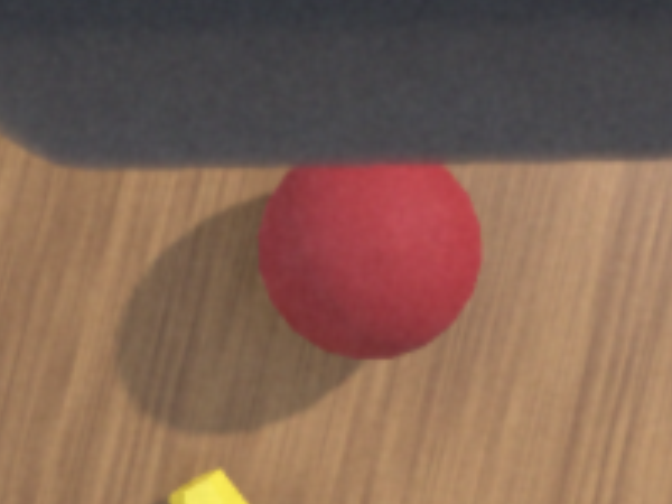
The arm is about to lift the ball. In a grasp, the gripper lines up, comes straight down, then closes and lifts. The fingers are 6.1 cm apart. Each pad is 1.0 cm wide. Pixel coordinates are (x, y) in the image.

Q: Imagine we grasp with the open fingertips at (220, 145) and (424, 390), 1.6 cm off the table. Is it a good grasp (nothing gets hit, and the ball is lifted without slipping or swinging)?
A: Yes
